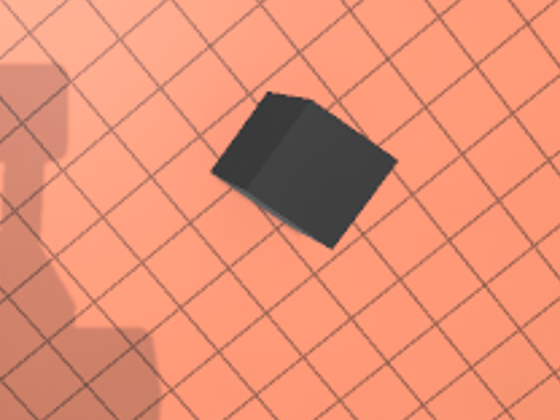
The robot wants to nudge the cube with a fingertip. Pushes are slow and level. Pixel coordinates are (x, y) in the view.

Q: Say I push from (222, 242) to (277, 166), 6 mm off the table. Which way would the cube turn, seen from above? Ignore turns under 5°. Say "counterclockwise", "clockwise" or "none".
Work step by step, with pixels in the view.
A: In the view, it goes mostly up.
The center of mass is at (298, 166). Projected to the push's height, it's at (282, 161).
The push's line passes through the center of mass.
Pushing up, through the center of mass, slides it with almost no turn.
Answer: none
